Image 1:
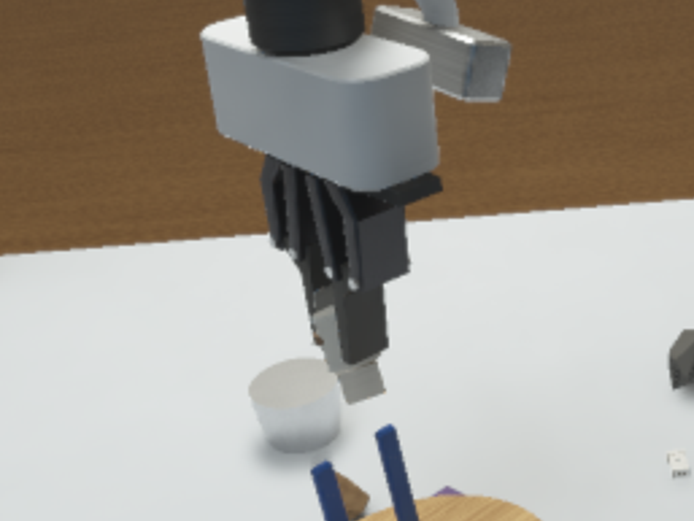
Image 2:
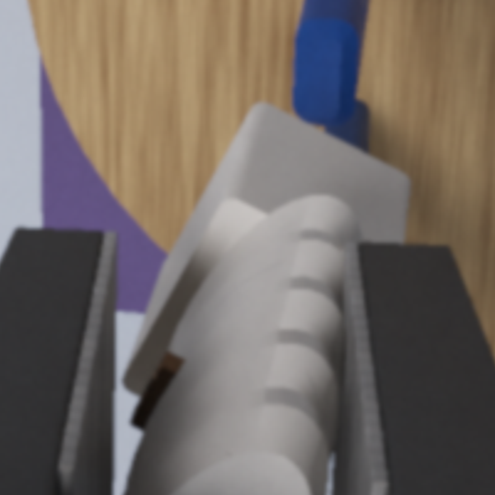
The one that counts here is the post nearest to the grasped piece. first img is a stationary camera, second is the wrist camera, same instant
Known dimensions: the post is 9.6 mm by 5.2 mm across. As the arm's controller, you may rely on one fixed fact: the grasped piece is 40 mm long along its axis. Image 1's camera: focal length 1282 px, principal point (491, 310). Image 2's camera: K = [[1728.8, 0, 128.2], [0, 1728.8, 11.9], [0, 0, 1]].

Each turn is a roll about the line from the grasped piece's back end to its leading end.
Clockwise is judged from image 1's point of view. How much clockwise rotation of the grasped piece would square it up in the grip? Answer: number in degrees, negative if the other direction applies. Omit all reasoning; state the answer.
-24
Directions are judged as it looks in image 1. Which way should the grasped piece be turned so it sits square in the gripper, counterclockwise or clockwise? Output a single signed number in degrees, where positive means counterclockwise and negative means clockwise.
24
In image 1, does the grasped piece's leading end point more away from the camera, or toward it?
Away
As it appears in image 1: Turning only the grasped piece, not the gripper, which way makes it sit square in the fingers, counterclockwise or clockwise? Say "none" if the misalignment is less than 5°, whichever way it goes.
Counterclockwise
